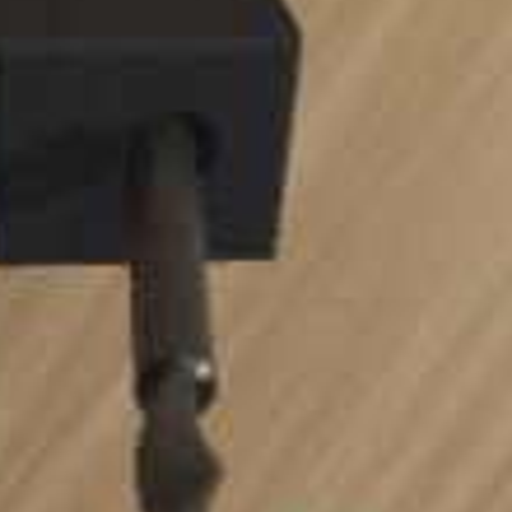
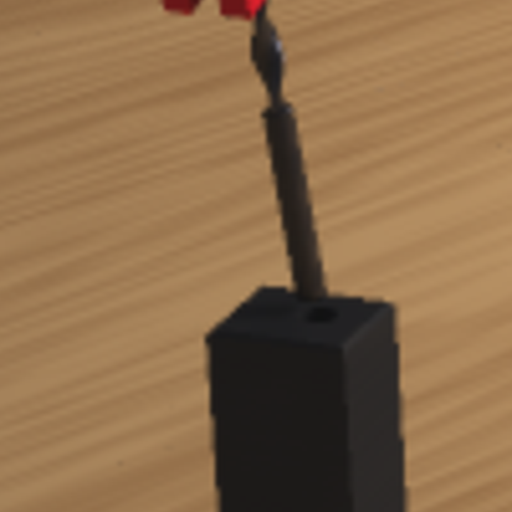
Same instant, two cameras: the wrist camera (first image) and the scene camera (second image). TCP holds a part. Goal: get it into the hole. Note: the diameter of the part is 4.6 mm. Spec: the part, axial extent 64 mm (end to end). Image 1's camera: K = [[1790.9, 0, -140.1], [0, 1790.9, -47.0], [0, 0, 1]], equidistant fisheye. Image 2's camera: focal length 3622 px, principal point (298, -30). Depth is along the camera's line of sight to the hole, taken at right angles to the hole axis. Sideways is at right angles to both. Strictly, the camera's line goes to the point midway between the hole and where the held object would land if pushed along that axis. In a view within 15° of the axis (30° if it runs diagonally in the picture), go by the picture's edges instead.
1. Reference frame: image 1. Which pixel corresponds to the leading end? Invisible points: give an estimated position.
(158, 142)
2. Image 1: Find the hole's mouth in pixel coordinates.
(174, 151)
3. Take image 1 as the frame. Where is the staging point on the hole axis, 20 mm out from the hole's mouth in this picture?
(230, 314)
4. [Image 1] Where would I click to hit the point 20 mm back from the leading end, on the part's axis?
(169, 306)
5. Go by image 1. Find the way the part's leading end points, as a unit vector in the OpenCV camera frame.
[0.11, -0.38, 0.92]
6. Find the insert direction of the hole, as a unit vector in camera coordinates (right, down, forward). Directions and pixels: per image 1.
[-0.02, -0.39, 0.92]
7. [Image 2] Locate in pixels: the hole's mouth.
(317, 315)
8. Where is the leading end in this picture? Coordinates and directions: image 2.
(311, 297)
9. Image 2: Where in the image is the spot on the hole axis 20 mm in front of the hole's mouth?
(309, 184)
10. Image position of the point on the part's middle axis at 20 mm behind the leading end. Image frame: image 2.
(287, 165)
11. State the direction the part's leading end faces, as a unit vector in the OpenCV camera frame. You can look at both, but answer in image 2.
[0.17, 0.95, 0.24]
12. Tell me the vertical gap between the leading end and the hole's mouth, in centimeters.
0.18
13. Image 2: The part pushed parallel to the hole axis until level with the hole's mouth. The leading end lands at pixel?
(312, 309)
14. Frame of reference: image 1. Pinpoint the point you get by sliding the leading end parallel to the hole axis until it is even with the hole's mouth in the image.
(154, 129)
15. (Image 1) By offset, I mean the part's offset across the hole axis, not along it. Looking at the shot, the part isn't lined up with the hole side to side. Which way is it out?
Left
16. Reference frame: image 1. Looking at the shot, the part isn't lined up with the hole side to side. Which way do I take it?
Right
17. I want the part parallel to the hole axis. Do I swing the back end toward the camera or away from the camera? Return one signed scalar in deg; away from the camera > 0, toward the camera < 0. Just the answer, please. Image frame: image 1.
3.0
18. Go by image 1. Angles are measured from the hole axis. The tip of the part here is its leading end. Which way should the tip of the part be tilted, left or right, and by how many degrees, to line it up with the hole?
Left, 6.8 degrees
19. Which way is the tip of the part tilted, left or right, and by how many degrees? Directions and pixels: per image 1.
Right, 6.8 degrees
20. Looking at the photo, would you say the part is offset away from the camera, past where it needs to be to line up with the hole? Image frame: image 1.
No
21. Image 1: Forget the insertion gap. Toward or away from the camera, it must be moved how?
Away from the camera
